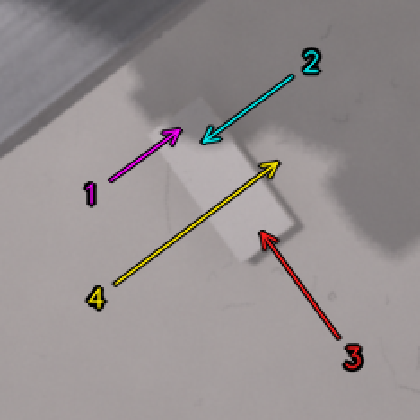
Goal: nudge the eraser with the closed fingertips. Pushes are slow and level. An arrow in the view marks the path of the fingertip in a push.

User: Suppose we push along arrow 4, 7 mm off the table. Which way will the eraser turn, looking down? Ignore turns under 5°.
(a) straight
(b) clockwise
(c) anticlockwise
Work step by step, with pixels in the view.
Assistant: The push goes from (115, 283) to (277, 162).
In the view, it goes mostly right.
The center of mass is at (223, 179).
The push's line passes below the center of mass.
Pushing right, below the center of mass, turns it counterclockwise.
Answer: c
